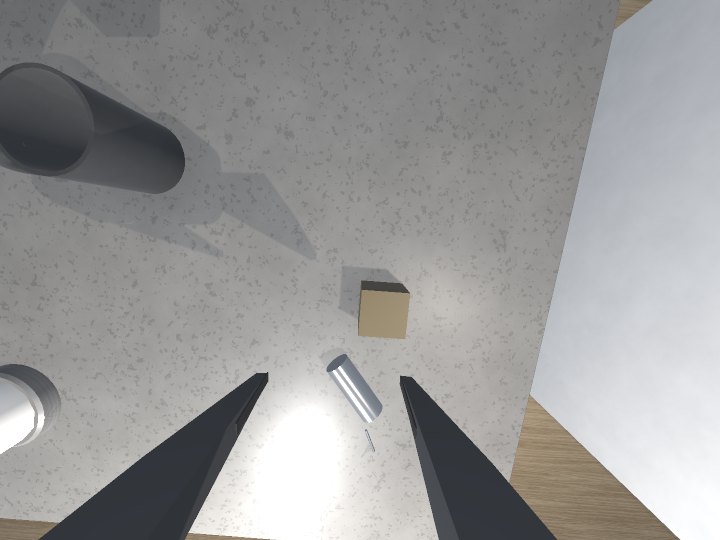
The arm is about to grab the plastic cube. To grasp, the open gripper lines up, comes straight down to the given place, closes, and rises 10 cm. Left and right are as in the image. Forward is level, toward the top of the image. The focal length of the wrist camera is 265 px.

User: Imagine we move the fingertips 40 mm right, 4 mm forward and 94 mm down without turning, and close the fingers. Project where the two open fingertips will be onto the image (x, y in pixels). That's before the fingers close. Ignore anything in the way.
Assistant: (346, 314) and (427, 317)

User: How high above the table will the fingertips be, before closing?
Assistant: 51 mm

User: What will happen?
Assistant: The fingers miss it, and close on air.
